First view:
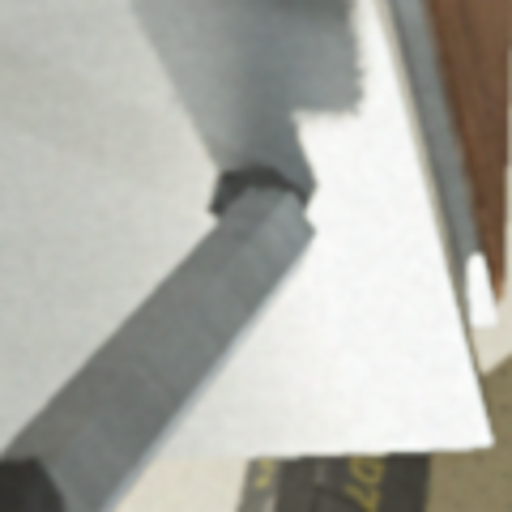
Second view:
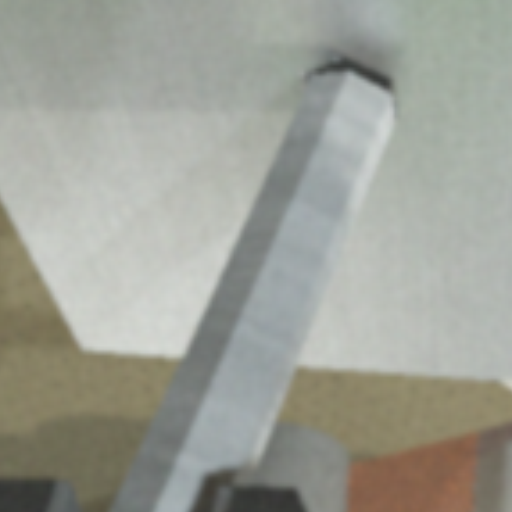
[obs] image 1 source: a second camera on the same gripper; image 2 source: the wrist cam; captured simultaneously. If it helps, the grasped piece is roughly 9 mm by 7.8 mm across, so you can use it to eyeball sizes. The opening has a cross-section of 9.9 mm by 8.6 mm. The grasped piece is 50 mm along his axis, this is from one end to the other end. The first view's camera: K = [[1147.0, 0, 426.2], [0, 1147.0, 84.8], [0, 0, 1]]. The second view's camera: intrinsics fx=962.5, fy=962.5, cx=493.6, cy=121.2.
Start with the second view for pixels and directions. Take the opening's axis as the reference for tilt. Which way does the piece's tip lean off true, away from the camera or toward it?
Toward

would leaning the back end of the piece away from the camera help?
no

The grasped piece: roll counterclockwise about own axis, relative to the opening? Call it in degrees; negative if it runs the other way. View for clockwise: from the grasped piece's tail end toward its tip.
-1

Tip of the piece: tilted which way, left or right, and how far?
9° to the right

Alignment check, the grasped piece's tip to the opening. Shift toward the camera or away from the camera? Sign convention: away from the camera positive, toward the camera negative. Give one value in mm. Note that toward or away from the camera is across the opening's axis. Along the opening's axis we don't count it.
2.1

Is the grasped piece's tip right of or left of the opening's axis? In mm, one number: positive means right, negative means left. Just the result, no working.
0.5

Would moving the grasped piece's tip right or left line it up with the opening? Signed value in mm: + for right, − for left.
-0.5
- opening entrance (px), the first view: [258, 205]
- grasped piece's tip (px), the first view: [278, 225]
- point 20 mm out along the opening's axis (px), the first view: [208, 380]
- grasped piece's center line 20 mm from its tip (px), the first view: [160, 363]
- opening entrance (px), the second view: [349, 96]
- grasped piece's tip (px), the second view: [354, 96]
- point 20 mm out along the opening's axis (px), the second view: [309, 265]
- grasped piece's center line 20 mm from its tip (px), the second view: [272, 288]
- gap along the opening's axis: 1.8 mm
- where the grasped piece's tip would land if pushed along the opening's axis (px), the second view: [358, 83]
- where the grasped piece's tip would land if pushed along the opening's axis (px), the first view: [281, 212]

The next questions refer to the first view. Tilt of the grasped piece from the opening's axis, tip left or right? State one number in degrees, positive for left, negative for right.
-18

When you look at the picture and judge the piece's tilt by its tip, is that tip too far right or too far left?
The tip is too far right.
